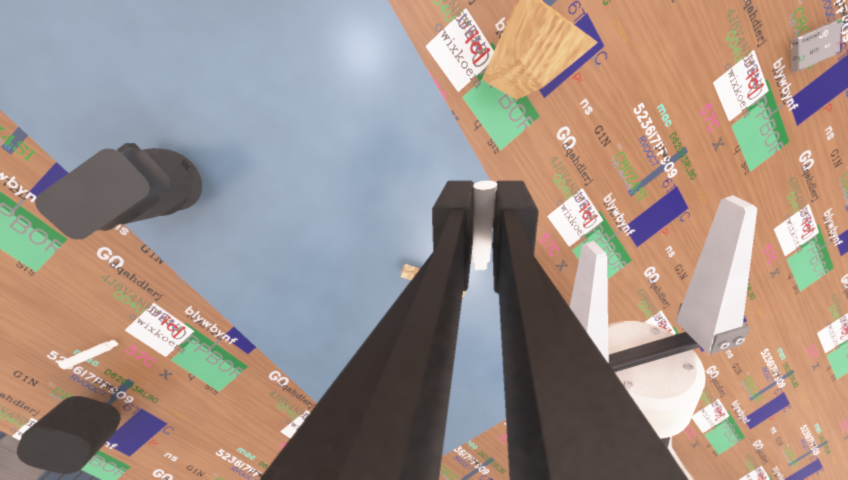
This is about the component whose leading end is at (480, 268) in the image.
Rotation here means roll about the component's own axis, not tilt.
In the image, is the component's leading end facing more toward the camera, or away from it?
away
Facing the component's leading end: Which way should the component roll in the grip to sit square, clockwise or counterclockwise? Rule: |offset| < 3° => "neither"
counterclockwise
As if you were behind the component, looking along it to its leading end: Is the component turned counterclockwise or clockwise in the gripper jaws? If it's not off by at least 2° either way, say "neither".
counterclockwise
